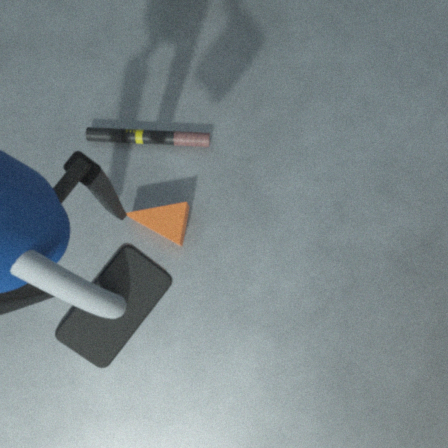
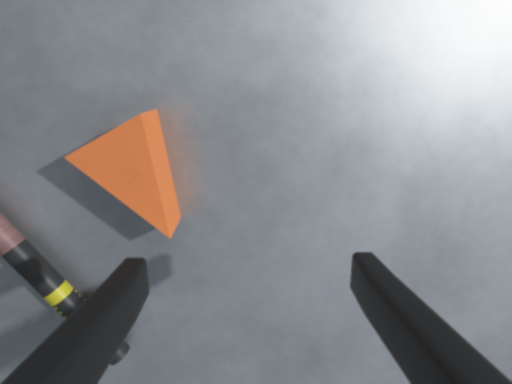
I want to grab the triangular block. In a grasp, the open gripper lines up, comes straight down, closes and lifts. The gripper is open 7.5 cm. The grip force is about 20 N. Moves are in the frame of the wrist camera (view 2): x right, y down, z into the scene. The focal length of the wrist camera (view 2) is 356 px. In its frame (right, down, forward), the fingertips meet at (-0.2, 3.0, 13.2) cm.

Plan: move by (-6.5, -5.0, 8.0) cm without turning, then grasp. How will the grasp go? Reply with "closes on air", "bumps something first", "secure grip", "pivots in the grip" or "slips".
secure grip

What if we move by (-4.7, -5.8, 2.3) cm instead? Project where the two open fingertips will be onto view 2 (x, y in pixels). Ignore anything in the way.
(54, 129) and (228, 126)

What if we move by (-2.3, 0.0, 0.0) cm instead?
(84, 276) and (287, 271)

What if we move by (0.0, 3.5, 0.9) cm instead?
(154, 360) and (345, 354)

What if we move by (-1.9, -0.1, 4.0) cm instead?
(132, 253) and (289, 250)

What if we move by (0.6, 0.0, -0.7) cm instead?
(158, 281) and (372, 275)

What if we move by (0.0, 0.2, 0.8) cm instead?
(153, 276) and (345, 271)

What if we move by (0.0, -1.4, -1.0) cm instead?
(139, 241) and (358, 236)
